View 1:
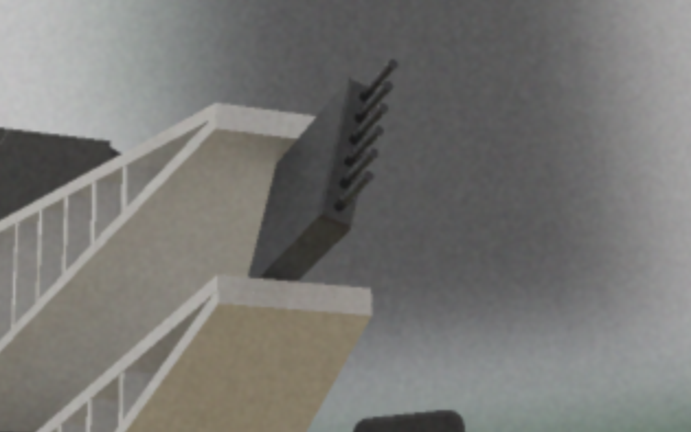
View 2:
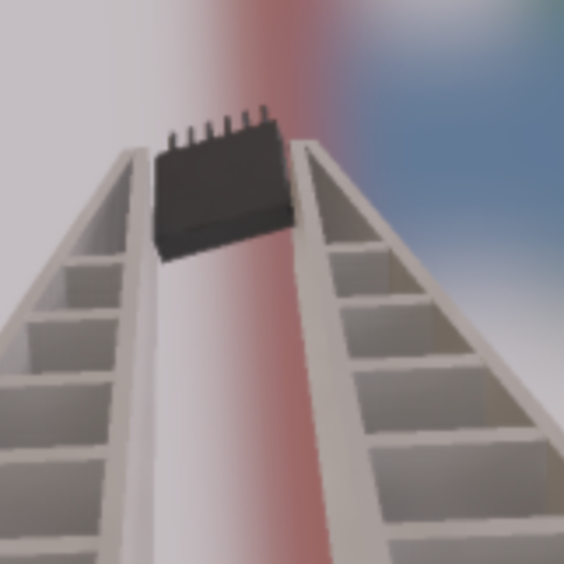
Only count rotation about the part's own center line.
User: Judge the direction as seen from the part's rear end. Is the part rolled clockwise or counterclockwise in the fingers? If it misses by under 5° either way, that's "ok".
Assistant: Counterclockwise
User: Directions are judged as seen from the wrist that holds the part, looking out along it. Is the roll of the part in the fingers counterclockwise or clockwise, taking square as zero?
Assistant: Counterclockwise
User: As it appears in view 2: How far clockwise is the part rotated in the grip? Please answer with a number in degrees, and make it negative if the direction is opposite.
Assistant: -14.6
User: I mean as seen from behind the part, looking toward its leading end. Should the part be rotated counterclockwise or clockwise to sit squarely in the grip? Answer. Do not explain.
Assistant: Clockwise
